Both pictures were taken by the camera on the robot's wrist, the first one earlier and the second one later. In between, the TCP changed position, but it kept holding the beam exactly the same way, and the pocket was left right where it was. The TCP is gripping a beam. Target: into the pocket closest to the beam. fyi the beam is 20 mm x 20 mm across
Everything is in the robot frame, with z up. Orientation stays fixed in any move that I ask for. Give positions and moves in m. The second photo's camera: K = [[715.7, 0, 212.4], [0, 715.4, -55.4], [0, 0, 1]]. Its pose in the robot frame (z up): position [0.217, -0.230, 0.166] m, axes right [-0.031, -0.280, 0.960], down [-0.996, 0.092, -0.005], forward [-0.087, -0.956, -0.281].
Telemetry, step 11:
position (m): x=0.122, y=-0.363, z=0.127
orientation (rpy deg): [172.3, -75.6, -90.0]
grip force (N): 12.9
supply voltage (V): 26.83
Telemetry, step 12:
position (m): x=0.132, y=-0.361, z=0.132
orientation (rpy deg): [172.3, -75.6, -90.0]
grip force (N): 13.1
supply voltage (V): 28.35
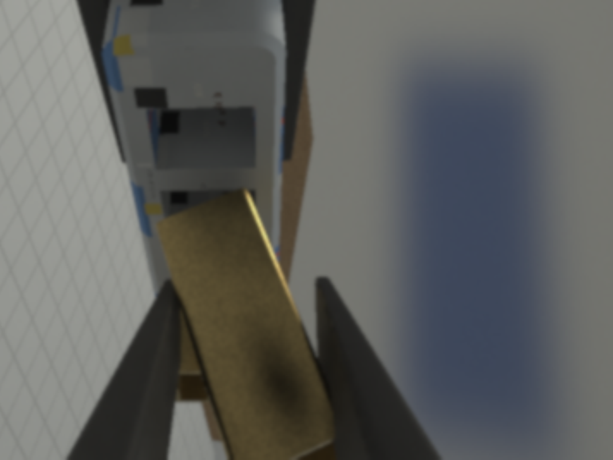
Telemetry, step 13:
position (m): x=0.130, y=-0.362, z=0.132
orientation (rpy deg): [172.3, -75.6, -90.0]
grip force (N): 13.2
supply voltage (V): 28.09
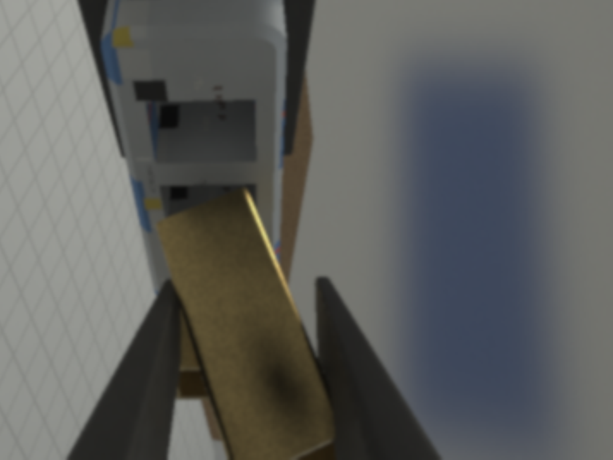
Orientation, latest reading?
[172.3, -75.6, -90.0]
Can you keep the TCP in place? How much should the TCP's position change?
x=0.000, y=0.000, z=0.000
